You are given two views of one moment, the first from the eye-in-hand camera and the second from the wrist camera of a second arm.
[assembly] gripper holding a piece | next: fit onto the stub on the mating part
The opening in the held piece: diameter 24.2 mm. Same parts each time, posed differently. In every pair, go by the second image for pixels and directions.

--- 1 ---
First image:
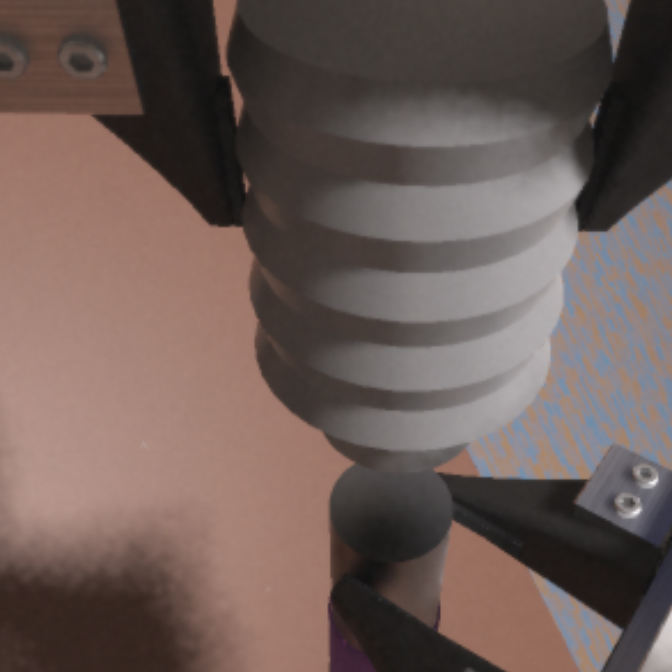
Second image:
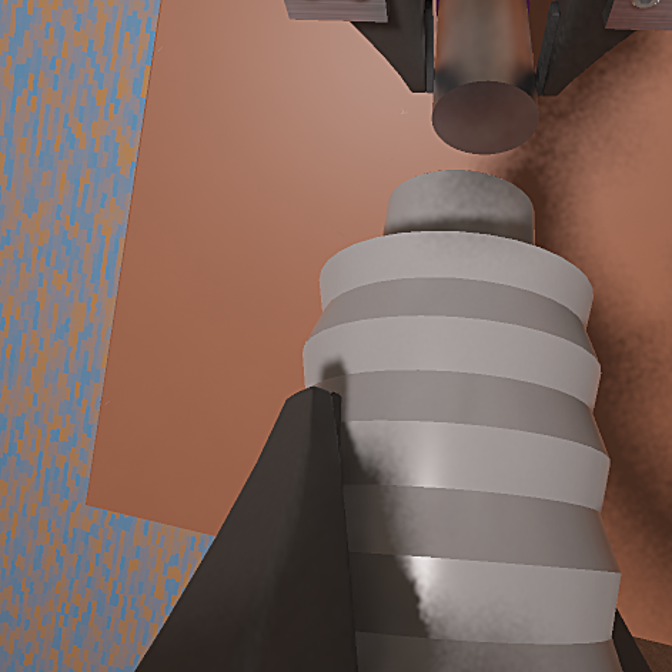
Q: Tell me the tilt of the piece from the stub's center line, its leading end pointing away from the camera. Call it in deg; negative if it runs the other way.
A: -1.8

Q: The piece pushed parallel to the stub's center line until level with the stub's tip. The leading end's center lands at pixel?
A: (461, 129)

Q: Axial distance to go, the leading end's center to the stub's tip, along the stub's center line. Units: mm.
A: 21.9 mm

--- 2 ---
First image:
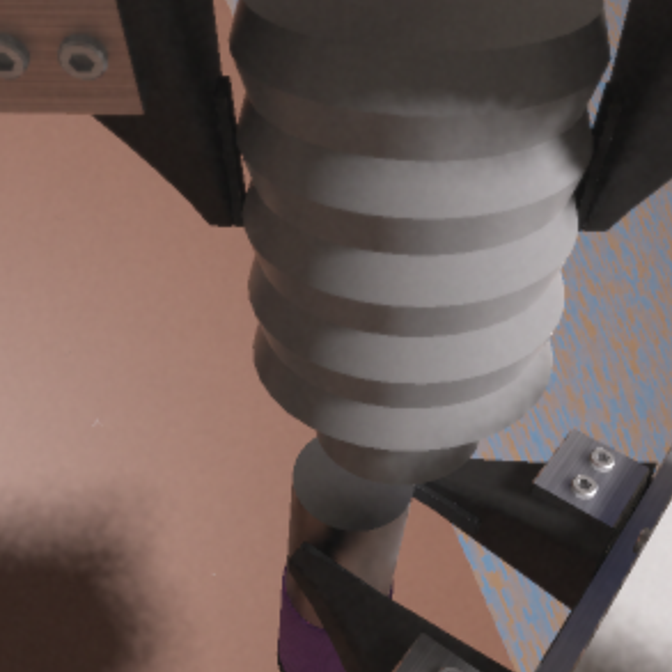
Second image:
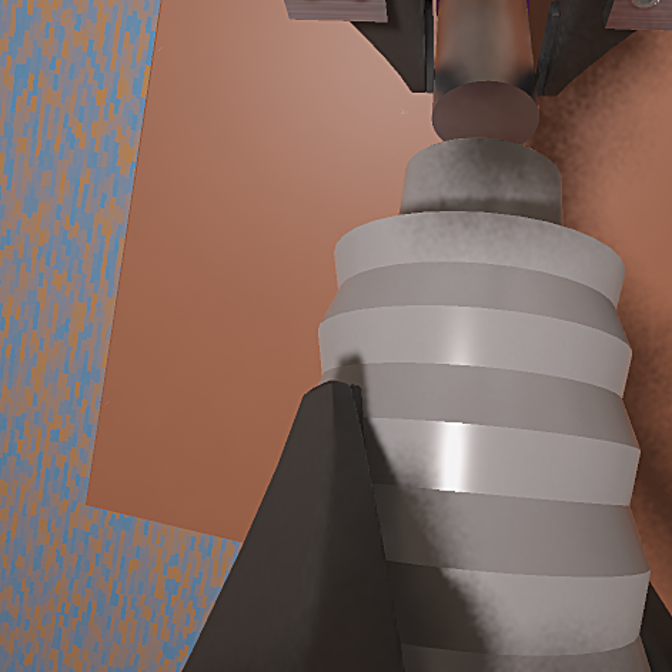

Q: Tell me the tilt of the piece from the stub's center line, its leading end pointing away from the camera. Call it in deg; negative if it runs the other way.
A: -7.9

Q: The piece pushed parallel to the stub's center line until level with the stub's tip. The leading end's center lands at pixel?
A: (481, 99)

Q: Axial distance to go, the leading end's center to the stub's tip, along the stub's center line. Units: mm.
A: 20.8 mm

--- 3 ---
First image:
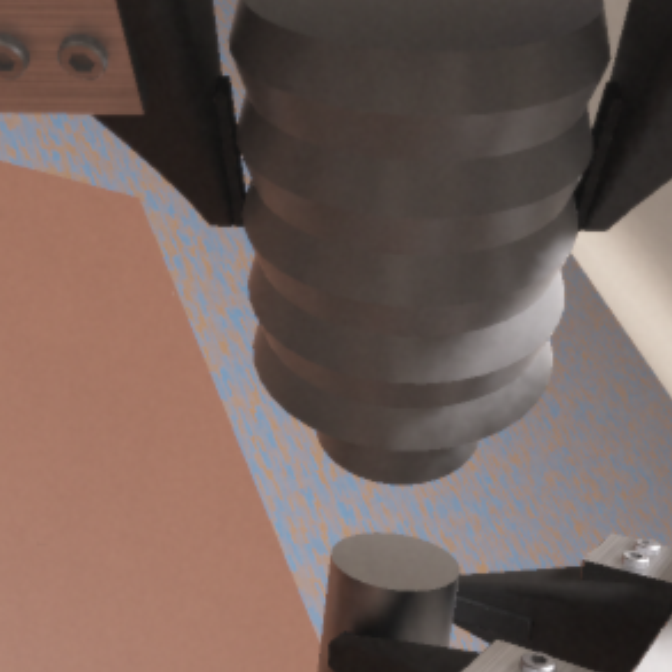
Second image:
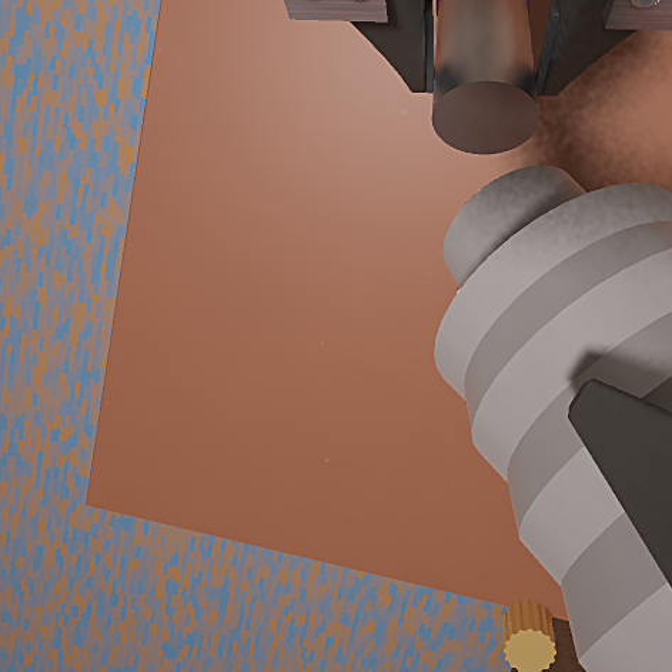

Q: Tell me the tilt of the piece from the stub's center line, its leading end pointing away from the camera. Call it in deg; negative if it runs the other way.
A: 8.9

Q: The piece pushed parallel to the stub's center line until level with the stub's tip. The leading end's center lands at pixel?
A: (505, 122)

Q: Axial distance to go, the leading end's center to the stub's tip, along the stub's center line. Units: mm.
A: 26.4 mm

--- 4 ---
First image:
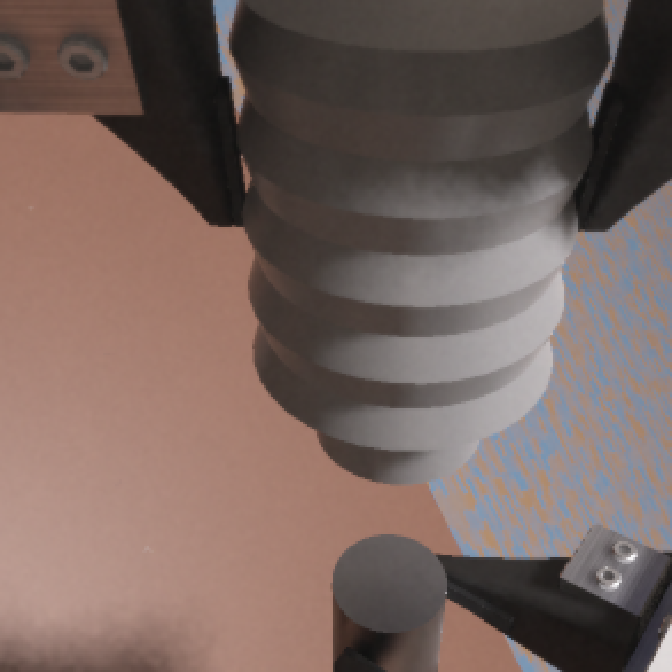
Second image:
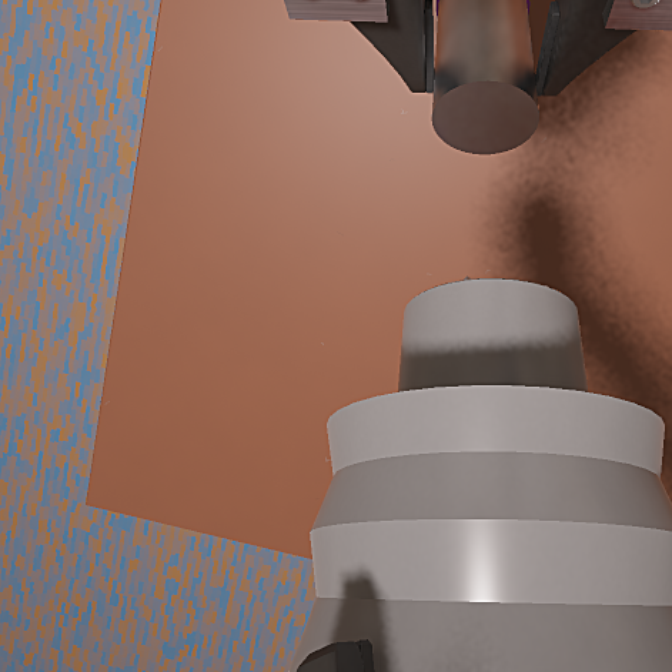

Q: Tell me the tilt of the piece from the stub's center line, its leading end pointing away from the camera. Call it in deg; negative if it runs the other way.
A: 0.0

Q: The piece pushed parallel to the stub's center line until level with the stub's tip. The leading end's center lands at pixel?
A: (485, 120)

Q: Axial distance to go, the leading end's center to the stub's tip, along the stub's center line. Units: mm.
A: 44.6 mm

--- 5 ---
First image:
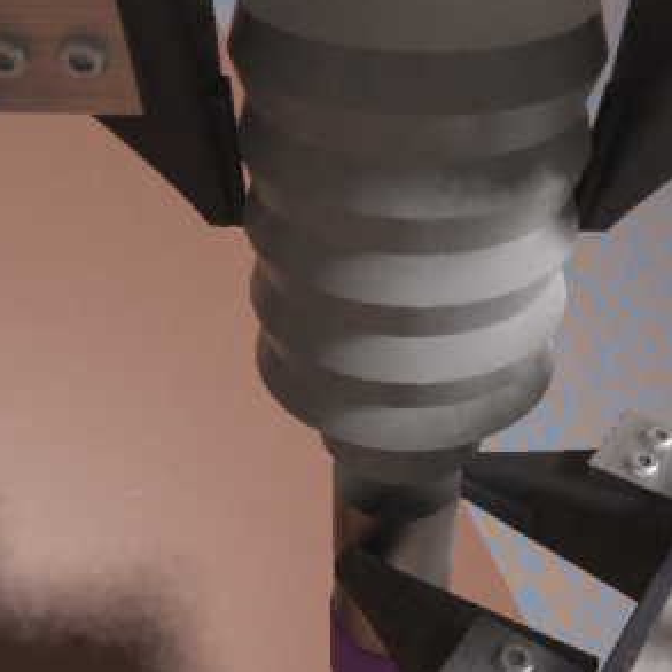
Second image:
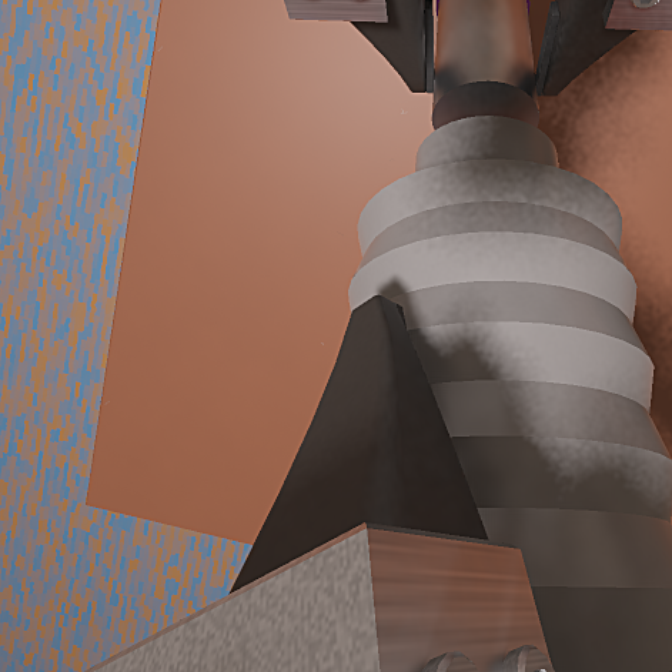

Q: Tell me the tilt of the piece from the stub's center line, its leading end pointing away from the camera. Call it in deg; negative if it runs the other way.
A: -0.6

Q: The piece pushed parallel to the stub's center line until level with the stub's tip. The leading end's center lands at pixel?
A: (485, 119)

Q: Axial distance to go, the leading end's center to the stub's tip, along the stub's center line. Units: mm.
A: 12.0 mm
